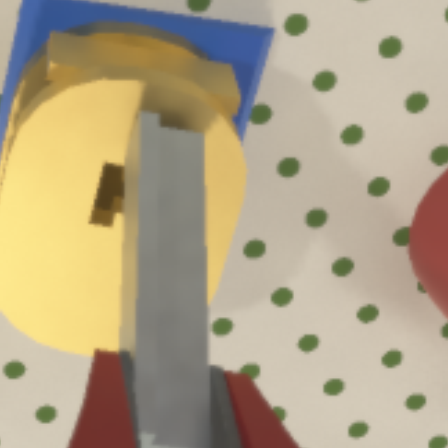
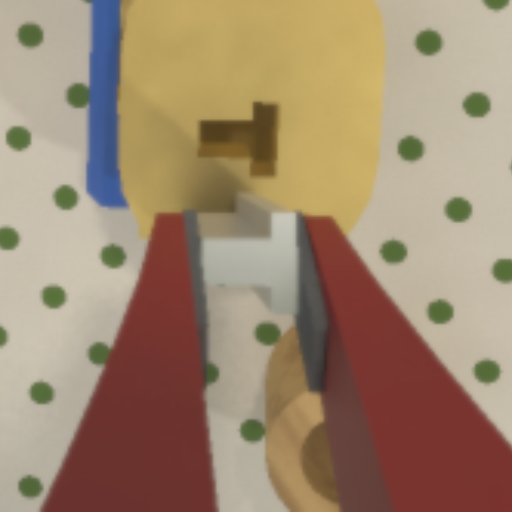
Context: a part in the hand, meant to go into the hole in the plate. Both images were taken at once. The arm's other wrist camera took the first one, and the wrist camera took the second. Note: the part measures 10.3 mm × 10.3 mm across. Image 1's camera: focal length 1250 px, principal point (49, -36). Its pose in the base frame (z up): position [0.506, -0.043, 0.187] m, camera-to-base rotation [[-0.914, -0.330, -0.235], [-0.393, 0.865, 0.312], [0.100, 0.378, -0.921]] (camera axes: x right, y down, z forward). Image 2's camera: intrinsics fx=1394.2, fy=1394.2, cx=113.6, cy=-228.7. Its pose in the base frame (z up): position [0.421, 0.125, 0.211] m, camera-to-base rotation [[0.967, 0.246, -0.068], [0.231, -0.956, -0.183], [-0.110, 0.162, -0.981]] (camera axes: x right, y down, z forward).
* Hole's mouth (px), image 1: (131, 199)
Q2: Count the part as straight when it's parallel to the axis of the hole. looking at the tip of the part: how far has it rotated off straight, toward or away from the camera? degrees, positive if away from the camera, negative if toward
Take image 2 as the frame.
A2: +24°
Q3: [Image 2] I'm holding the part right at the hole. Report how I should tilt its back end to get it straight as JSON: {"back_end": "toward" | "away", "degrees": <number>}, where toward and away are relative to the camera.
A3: {"back_end": "away", "degrees": 24}
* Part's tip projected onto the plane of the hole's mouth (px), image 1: (165, 130)
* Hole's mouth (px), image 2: (238, 139)
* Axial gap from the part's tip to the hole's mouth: 2.2 mm
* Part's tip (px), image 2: (219, 230)
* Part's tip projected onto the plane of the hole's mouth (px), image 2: (218, 223)
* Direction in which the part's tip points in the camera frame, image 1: [0.07, -0.70, 0.71]
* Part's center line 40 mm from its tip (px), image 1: (165, 391)
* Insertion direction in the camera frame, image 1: [0.01, -0.36, 0.93]
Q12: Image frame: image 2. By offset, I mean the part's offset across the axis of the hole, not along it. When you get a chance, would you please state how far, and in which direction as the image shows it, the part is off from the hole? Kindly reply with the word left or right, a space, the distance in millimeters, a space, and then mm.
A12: left 4.9 mm
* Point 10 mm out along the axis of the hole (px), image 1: (135, 236)
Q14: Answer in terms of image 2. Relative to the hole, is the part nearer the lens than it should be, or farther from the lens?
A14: Farther
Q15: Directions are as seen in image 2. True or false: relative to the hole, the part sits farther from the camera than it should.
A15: True
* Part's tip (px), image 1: (166, 137)
